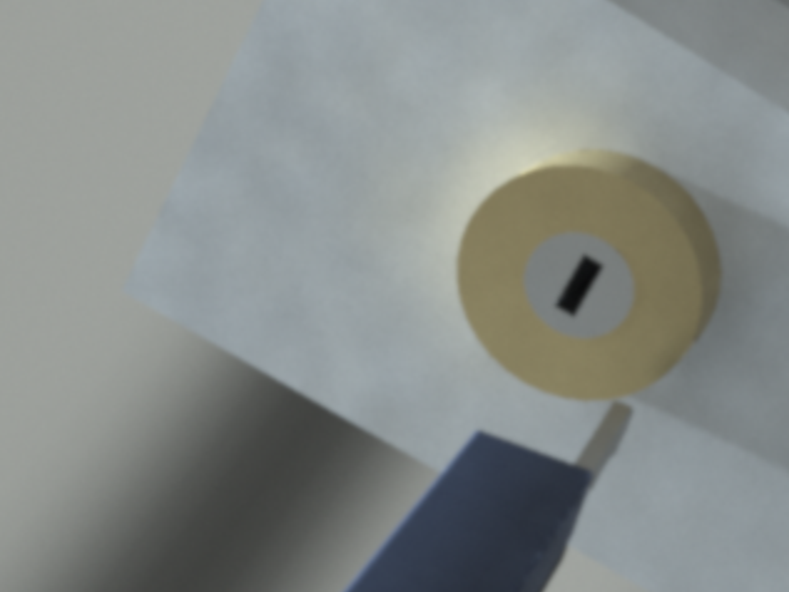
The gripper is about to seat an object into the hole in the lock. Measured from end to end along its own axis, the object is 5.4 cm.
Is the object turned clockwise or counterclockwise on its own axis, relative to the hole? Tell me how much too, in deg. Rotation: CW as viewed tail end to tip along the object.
counterclockwise, 9°
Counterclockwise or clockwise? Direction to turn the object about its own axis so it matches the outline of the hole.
clockwise
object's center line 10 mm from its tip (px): (596, 457)
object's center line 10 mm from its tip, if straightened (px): (593, 449)
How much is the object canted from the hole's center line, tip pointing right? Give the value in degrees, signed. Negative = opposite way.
-1
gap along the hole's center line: 7.5 mm
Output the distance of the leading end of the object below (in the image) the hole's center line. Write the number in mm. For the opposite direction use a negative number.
13.7
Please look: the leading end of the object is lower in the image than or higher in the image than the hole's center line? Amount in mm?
lower, 13.7 mm
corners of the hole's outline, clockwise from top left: (584, 253), (604, 265), (574, 317), (554, 305)
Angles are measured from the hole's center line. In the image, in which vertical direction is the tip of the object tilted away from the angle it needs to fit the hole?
Up
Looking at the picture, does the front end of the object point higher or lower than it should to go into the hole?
higher
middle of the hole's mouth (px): (579, 285)
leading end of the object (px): (621, 416)
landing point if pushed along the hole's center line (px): (641, 394)
